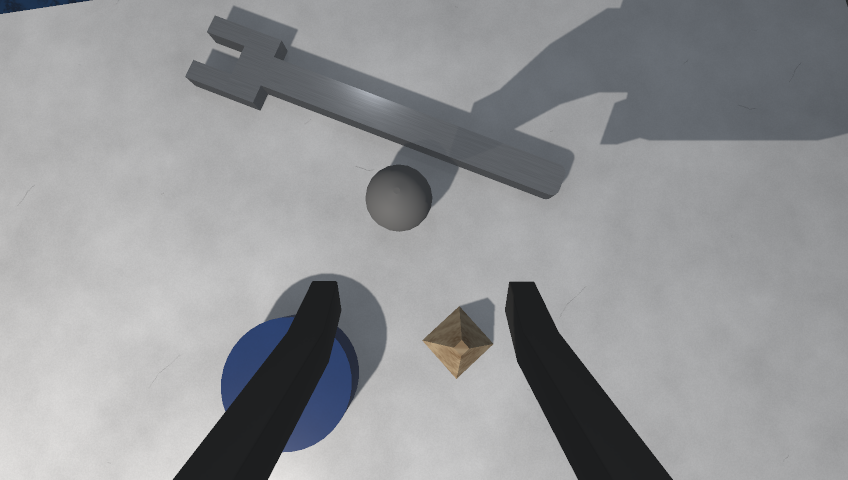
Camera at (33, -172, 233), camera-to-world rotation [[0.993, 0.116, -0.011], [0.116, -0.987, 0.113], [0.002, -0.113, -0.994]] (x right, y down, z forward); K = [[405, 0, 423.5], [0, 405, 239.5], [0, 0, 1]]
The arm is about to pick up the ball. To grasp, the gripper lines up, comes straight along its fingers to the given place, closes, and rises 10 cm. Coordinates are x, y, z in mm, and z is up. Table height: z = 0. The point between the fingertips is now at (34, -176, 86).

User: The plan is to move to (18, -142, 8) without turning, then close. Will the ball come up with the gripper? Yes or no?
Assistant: No

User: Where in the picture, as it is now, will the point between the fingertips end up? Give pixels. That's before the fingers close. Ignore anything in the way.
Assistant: (403, 228)

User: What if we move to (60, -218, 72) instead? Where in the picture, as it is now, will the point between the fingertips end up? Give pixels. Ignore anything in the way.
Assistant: (478, 414)

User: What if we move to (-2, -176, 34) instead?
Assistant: (349, 285)

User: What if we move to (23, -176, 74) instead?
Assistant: (395, 292)

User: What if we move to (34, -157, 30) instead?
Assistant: (428, 254)
